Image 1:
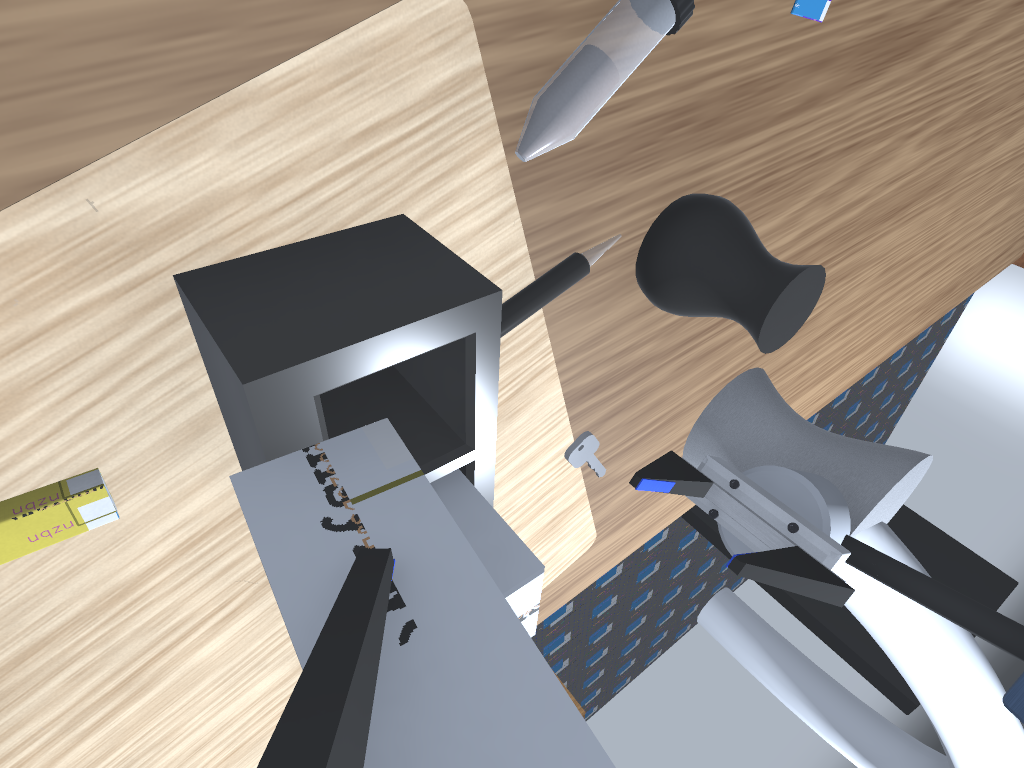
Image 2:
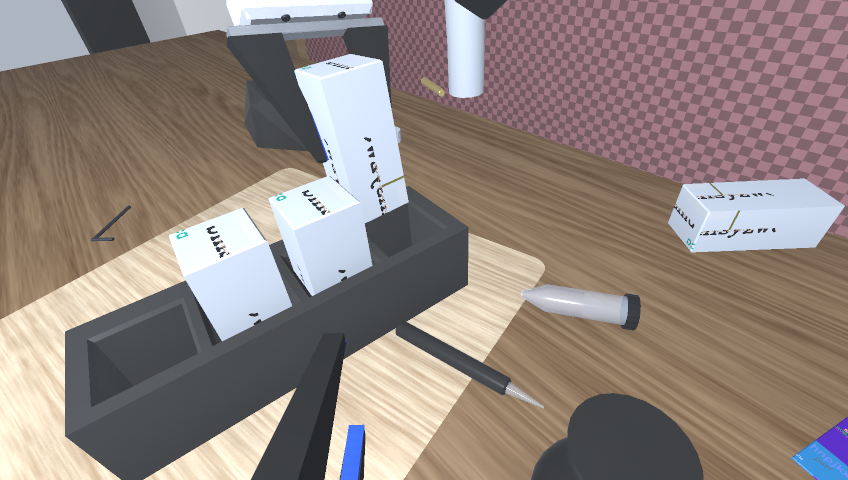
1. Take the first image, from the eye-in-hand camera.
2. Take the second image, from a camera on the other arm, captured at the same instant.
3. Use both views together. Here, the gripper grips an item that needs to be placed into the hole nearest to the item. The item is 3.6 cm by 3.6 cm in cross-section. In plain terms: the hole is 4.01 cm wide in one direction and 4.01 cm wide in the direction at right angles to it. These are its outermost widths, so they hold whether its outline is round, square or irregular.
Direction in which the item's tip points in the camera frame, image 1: [-0.53, -0.60, 0.60]
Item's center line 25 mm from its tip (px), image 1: (362, 571)
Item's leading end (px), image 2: (371, 204)
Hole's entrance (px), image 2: (399, 225)

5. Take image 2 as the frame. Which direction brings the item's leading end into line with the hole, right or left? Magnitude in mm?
Right, 16 mm

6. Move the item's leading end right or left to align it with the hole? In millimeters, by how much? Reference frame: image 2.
Right, 16 mm

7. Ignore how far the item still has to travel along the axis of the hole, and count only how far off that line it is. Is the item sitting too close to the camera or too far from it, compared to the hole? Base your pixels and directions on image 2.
Too far

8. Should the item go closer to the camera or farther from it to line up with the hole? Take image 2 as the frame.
Closer
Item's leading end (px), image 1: (322, 492)

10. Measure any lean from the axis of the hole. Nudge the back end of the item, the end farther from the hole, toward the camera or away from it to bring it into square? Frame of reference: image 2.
Toward the camera

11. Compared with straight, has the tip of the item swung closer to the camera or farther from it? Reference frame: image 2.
closer
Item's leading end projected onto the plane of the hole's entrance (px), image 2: (372, 209)
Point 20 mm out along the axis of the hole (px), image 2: (395, 198)
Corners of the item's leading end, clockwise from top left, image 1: (233, 474), (382, 419), (391, 505), (265, 560)
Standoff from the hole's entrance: 4 mm
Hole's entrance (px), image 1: (406, 427)
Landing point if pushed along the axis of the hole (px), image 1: (314, 480)

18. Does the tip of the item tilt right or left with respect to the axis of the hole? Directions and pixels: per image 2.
Right
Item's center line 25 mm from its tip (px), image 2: (363, 170)
